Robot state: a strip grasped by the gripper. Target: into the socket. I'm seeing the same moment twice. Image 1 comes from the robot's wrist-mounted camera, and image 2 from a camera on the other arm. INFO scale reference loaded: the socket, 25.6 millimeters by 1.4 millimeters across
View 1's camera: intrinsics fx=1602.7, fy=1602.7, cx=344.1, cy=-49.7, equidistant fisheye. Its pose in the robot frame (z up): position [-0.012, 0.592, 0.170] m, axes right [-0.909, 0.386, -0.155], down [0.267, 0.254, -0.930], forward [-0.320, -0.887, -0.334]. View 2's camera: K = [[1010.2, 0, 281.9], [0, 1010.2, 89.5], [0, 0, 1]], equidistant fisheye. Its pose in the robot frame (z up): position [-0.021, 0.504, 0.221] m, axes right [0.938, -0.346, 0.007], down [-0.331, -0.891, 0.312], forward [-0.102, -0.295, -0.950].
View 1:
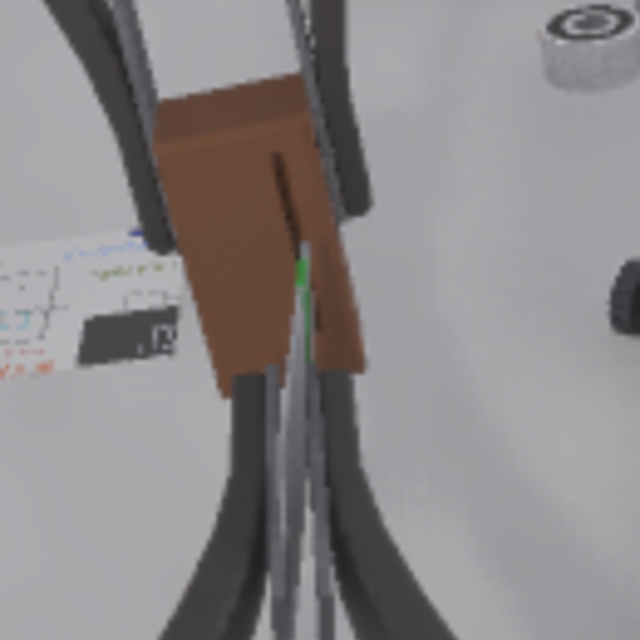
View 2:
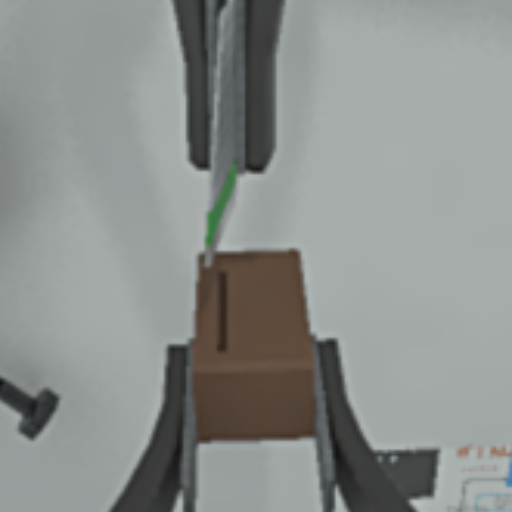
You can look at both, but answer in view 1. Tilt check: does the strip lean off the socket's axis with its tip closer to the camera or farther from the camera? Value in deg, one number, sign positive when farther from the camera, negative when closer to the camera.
-2

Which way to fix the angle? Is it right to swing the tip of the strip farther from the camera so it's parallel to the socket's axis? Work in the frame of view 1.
yes

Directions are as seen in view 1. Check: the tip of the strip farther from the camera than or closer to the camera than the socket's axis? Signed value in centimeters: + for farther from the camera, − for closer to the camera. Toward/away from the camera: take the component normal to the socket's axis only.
0.57

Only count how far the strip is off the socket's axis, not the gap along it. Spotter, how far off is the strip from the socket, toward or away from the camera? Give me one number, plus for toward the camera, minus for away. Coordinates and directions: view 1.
-5.7 mm

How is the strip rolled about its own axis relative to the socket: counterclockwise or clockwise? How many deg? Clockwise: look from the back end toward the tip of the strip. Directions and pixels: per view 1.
clockwise, 10°

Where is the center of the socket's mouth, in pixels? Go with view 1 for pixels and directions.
x=298, y=246

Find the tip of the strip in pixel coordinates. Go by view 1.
x=309, y=333

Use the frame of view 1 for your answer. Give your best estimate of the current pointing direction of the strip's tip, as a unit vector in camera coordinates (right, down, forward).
[0.04, -0.31, 0.95]

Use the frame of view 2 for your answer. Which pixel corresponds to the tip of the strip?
x=221, y=231

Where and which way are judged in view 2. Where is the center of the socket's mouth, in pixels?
x=222, y=308

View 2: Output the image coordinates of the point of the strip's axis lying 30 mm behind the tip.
x=231, y=65

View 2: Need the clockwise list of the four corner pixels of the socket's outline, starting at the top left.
x=219, y=269, x=226, y=269, x=226, y=351, x=217, y=351

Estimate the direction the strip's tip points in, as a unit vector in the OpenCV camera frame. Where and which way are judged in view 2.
[-0.08, 0.94, 0.34]

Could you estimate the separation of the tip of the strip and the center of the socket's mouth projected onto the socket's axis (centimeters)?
1.20 cm

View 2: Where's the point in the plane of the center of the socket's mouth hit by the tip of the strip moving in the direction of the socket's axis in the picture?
x=224, y=290

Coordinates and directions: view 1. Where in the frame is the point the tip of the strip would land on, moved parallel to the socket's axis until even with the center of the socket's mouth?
x=305, y=286
